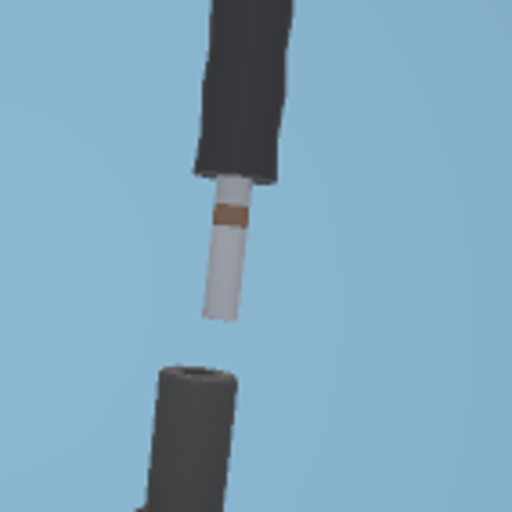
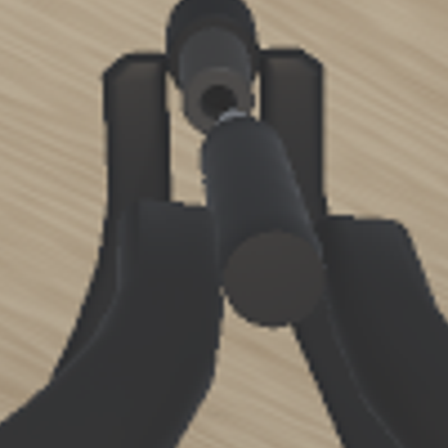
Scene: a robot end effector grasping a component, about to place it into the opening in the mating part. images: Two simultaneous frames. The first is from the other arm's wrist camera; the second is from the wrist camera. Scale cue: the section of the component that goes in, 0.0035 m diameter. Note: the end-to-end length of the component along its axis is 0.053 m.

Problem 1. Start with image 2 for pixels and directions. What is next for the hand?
Tilt the component's back end 7° further from the camera, pivoting on its tip. Shift the component 1 mm to the left and 1 mm nearer to the camera. Then guide it straight in.
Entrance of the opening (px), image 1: (198, 372)
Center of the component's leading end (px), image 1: (219, 319)
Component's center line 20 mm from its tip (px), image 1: (241, 118)
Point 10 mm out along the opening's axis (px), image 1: (209, 272)
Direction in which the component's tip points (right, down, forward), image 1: [-0.11, 0.99, 0.07]
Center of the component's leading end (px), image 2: (233, 126)
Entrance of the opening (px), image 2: (218, 103)
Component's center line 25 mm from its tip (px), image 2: (249, 186)
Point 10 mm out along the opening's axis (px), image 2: (221, 135)
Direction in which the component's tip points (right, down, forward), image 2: [0.00, -0.23, 0.97]
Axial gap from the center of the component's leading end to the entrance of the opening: 6 mm
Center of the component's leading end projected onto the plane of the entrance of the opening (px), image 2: (231, 108)
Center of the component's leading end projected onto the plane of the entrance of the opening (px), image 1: (213, 374)
